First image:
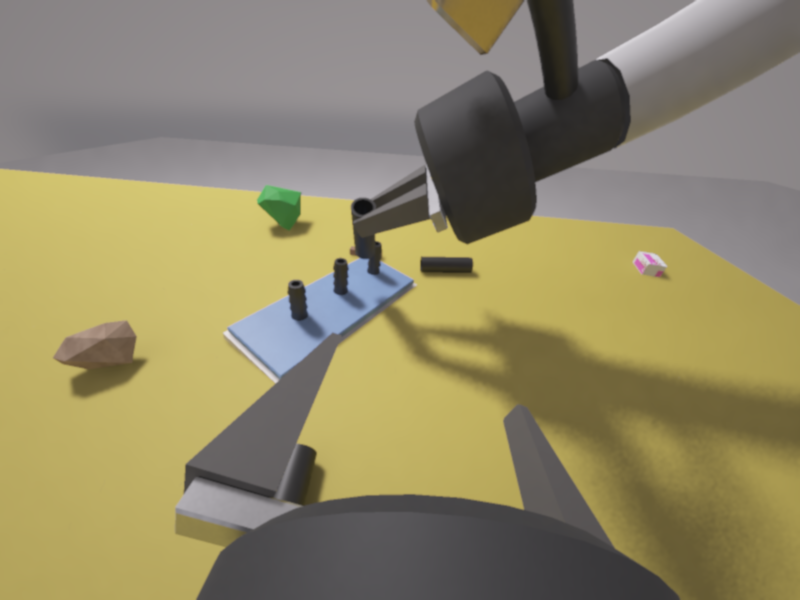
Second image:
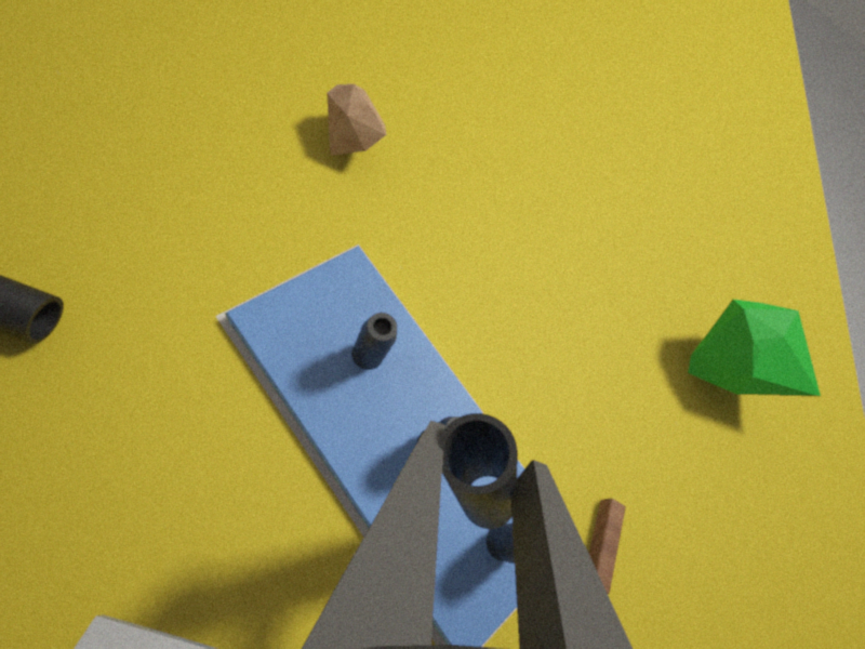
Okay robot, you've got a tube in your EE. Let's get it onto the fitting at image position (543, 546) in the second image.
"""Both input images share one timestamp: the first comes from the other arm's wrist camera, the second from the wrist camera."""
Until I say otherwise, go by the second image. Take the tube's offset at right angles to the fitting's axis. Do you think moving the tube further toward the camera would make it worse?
Yes
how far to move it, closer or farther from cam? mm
farther, 19 mm
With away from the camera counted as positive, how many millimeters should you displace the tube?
19 mm
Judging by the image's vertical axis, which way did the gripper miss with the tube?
Up
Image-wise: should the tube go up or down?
Down
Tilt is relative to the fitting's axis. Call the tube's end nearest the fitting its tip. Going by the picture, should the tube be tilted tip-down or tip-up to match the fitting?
tip-up
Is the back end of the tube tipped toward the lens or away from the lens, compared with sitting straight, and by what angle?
Toward the lens, 25.3°
